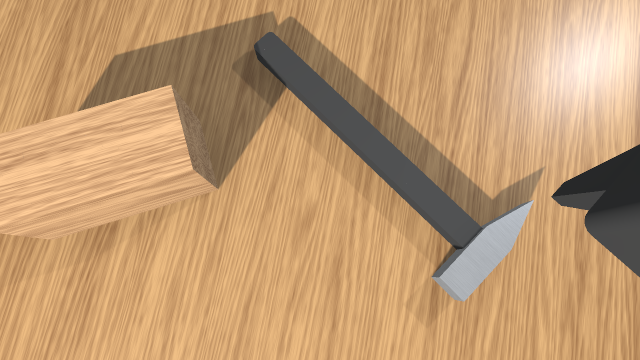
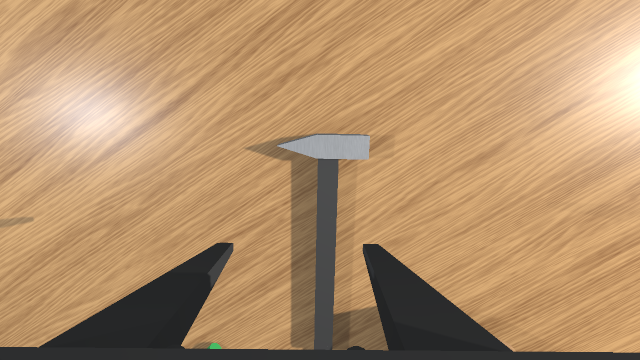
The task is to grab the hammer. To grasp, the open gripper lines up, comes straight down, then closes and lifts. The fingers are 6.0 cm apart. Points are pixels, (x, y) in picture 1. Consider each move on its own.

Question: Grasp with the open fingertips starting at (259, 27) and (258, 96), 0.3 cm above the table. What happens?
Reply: It slips out as the fingers close.

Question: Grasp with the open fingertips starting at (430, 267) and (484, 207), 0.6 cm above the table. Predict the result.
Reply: It's held firmly, and lifts cleanly.

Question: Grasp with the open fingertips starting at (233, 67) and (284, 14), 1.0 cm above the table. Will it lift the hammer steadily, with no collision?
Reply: No
